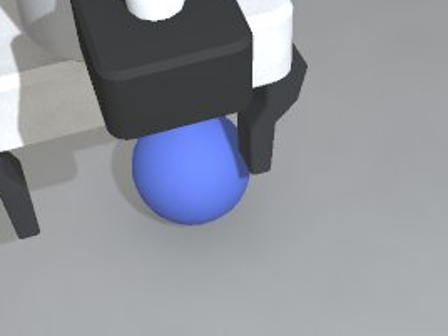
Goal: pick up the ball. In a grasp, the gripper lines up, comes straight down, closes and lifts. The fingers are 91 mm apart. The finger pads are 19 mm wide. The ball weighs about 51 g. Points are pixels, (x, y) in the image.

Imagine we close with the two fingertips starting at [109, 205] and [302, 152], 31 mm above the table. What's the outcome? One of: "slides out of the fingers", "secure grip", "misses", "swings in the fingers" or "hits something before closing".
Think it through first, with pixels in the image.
Way in: clear.
The fingers overlap it by 23 mm from their tips.
Width at the pads: 51 mm
Once gripped, the pads press on it about 20° from head-on.
Weight: about 51 g
Center of mass: [191, 165], 14 mm horizontally from the middle of where it's gripped
The pads can hold that.
Answer: secure grip
